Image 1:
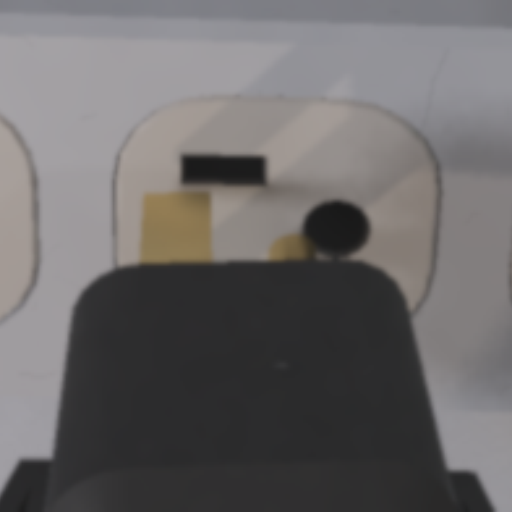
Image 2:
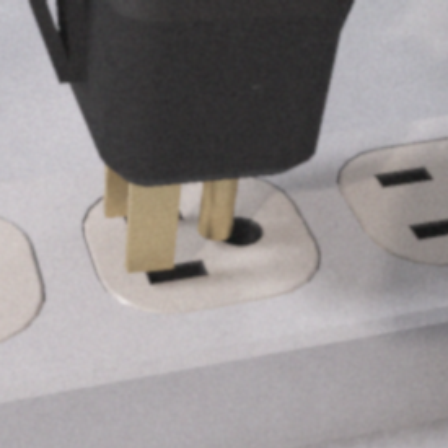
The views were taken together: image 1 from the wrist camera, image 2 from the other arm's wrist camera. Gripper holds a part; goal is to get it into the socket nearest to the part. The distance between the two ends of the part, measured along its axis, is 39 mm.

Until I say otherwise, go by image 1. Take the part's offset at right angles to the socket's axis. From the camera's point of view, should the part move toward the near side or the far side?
Toward the near side.
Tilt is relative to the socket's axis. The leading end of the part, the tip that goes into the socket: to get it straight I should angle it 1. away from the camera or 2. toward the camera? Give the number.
2
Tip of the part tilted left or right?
Left
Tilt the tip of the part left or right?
Right
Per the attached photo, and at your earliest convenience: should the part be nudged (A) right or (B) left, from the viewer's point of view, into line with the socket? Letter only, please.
A
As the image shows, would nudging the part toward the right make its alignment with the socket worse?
No
